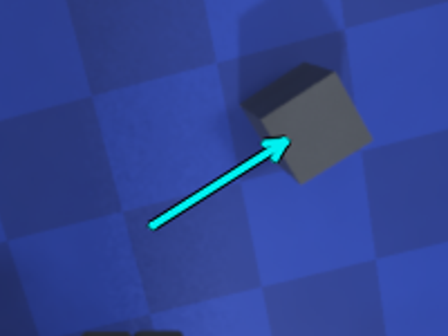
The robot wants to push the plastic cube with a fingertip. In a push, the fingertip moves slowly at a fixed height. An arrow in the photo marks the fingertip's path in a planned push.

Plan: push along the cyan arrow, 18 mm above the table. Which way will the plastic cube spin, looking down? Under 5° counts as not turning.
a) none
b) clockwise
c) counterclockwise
a
